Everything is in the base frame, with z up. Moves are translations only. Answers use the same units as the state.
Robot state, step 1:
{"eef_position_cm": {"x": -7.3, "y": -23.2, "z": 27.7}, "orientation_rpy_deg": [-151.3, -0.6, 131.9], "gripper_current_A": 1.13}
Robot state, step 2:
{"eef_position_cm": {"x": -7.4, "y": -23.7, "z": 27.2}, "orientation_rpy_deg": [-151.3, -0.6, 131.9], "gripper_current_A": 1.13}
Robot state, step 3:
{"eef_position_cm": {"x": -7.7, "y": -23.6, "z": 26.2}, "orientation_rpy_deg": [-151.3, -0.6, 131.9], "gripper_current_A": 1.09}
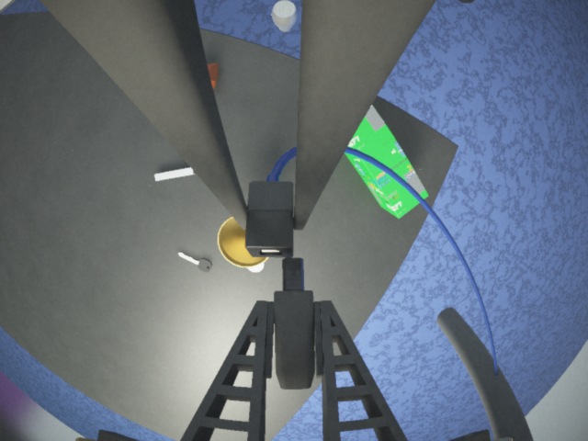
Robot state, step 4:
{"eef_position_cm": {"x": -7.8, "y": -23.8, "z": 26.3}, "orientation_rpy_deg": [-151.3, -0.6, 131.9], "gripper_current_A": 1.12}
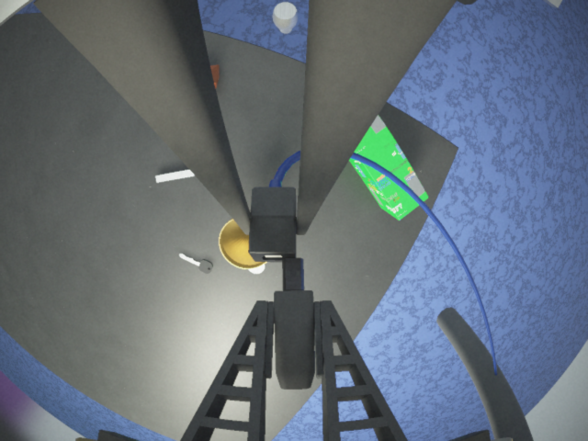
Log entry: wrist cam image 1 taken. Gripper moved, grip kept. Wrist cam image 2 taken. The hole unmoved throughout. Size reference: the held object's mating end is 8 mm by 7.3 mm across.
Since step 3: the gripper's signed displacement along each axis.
{"x": -0.1, "y": -0.2, "z": 0.1}
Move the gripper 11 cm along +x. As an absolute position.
{"x": 3.2, "y": -23.8, "z": 26.3}
